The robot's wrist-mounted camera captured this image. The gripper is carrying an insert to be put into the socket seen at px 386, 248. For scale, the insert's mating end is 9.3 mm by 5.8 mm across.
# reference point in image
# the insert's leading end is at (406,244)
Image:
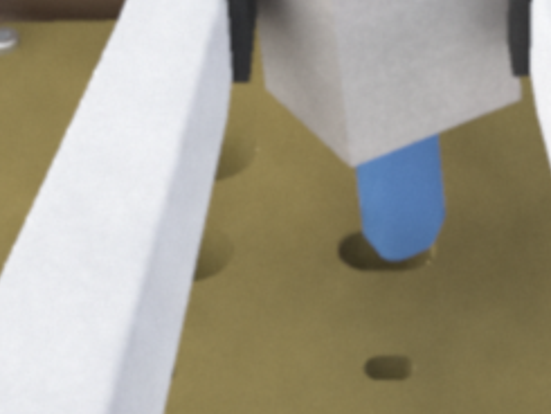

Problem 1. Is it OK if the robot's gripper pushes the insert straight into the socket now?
No. Tilt the insert's tail end 4° right and 4° closer to the camera, pivoting on its tip. Roll it 30° clockwise, as seen from its tail end. Shift the insert 2 mm left and 7 mm farther from the camera. Then slide it straight in.

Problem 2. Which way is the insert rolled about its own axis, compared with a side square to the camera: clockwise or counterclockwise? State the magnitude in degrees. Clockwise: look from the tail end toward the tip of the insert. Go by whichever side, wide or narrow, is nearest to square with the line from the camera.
27° counterclockwise
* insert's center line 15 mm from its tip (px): (394,124)
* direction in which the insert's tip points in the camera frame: [0.09, 0.92, 0.38]
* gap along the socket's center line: 6 mm
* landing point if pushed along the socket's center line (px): (407,289)
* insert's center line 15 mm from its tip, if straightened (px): (404,129)
